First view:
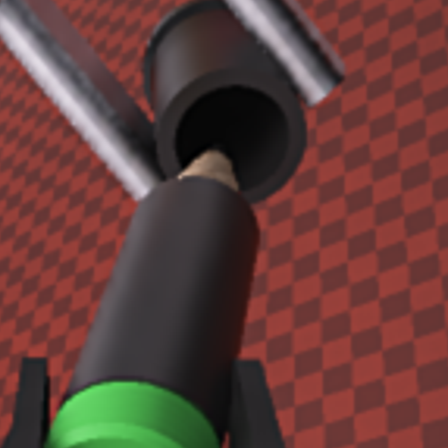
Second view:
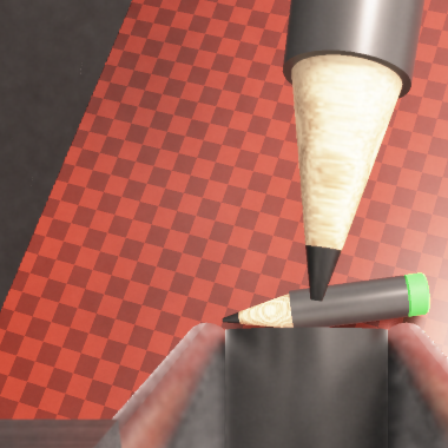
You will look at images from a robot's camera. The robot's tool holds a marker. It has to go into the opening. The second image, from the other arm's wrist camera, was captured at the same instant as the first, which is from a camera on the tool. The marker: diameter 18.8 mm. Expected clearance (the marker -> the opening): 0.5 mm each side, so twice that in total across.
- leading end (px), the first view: [218, 148]
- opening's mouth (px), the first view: [231, 141]
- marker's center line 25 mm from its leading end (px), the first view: [200, 214]
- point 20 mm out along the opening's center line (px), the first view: [243, 192]
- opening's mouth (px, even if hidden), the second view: [306, 330]
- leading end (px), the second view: [316, 300]
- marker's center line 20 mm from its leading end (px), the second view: [334, 167]
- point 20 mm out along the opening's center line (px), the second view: [306, 205]
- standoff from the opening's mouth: 4.6 mm
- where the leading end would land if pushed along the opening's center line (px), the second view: [316, 329]
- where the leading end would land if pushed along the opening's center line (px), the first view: [216, 137]
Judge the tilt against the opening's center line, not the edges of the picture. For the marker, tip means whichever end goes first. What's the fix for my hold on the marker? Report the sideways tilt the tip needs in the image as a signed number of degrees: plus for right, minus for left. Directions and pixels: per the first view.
-10.5°
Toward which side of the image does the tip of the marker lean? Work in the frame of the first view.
Right
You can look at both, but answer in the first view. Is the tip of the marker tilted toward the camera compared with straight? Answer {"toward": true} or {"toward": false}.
{"toward": false}
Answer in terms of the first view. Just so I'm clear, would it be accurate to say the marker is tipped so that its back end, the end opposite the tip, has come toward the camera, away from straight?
Yes
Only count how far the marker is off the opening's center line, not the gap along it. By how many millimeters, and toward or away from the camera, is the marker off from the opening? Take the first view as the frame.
1.3 mm toward the camera.
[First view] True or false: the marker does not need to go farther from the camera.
False
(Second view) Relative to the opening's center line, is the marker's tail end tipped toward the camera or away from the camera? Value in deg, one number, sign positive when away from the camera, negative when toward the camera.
-7.9
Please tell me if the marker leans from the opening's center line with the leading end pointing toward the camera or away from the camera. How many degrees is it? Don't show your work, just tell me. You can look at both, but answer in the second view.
7.9° away
